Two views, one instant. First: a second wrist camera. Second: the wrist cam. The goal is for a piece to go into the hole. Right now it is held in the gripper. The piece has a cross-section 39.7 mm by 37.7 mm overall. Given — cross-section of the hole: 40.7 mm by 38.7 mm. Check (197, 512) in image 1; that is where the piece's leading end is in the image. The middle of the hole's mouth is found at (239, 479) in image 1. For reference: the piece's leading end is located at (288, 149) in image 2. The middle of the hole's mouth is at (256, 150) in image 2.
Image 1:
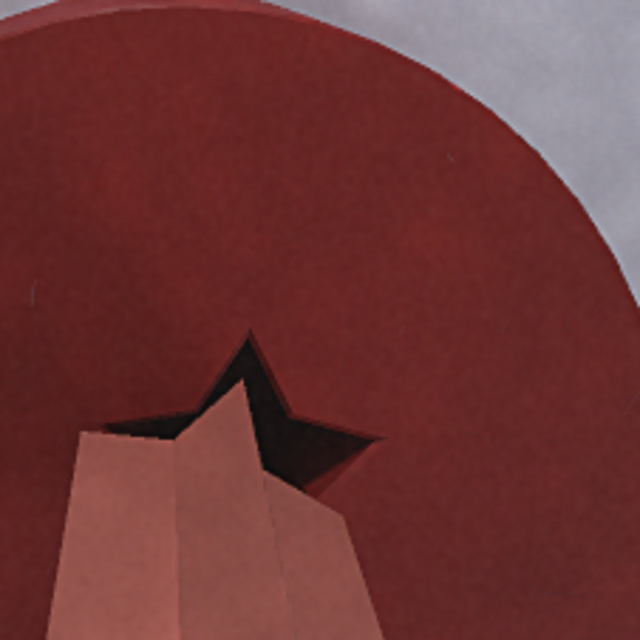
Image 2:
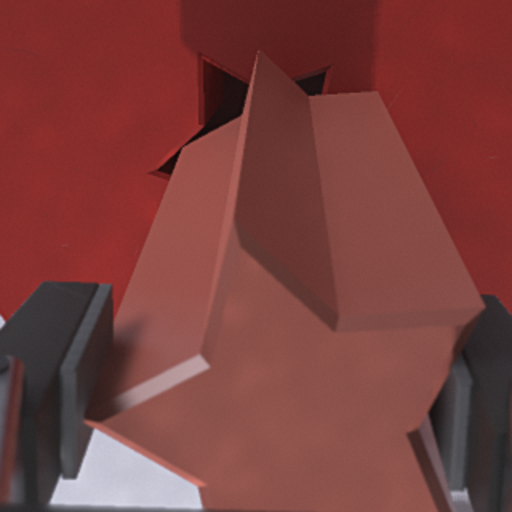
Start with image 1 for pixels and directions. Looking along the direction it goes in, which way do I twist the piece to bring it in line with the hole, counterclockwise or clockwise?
Twist it 14.3° counterclockwise.

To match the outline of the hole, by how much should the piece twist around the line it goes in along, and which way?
Anticlockwise, 14.3°.

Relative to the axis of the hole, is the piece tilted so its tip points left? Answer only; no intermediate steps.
No

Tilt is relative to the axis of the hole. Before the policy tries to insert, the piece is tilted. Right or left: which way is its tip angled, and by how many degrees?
Right, 2.7 degrees

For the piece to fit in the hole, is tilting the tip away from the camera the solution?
No

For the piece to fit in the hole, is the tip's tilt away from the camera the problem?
Yes

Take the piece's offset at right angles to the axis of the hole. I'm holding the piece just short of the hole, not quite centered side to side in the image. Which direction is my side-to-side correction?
Rightward.
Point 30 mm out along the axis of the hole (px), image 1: (263, 563)
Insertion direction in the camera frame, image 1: [-0.05, -0.02, 1.00]
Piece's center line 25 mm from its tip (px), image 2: (289, 176)
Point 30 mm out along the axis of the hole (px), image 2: (244, 177)
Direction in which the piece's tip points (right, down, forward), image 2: [0.01, -0.27, 0.96]
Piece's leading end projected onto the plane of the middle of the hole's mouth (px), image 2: (290, 142)
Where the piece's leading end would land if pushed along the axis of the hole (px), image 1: (193, 492)

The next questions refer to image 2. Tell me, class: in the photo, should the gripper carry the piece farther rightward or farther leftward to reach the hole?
It should carry it farther leftward.

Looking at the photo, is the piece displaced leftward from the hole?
No

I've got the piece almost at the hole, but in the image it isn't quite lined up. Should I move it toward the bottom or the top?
bottom

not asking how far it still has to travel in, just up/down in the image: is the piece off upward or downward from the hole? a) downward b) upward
b
